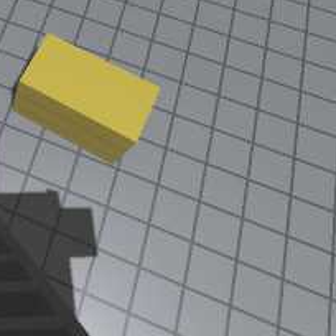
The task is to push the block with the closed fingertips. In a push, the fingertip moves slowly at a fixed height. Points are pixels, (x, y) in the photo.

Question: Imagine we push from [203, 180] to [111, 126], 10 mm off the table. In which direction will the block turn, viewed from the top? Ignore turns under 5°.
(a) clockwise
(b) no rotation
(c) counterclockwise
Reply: b

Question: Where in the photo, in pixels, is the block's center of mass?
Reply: [80, 99]
